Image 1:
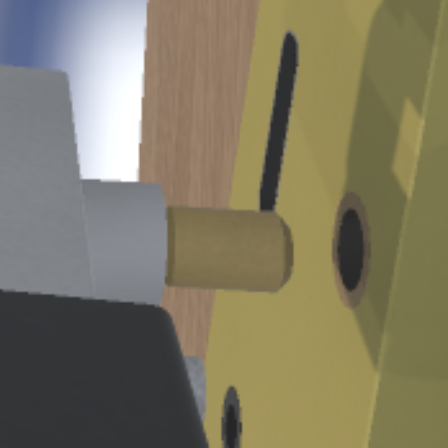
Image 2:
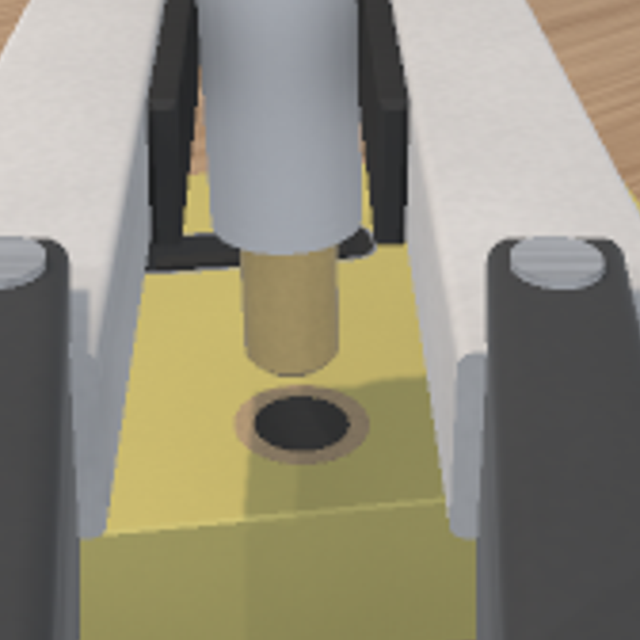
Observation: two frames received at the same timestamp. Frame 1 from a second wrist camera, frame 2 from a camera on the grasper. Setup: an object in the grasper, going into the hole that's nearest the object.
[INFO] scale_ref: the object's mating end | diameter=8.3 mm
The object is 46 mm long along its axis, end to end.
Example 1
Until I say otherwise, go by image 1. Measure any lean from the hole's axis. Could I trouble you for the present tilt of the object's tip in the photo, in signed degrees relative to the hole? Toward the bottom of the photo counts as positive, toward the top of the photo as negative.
-2°
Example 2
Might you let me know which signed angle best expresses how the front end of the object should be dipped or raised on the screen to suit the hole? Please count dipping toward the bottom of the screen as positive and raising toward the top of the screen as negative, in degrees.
+2°
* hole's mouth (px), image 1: (350, 249)
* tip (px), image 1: (286, 252)
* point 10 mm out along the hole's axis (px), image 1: (259, 240)
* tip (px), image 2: (292, 359)
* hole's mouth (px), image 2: (301, 423)
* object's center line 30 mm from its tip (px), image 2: (278, 42)
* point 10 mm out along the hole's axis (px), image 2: (302, 327)
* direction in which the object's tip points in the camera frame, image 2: [0.04, 0.93, 0.37]
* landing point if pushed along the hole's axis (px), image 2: (292, 426)
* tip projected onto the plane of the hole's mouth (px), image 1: (350, 258)
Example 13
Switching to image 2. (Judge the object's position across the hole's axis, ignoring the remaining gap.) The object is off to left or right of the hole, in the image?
Left
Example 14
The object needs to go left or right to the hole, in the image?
Right
